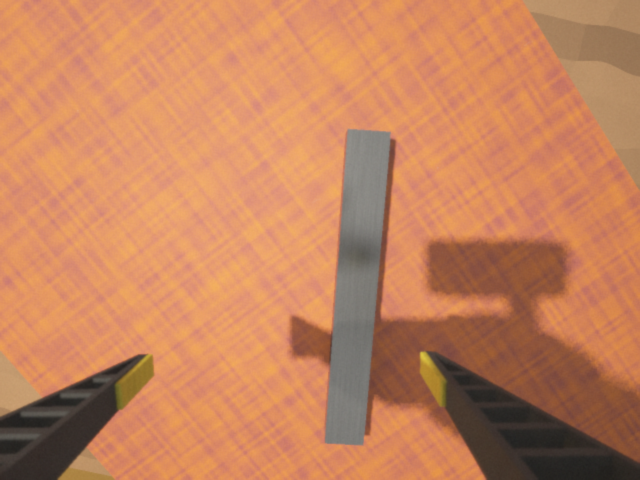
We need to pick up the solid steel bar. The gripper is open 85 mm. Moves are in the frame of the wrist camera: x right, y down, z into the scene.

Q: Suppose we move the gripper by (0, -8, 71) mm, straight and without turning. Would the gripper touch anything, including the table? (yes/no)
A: no

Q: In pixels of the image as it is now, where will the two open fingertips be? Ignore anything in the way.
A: (219, 299) and (379, 298)

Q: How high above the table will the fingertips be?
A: 30 mm

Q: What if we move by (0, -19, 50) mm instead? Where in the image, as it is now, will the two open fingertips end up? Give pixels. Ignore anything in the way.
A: (206, 285) and (388, 284)

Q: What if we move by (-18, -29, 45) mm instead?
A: (164, 263) and (352, 261)
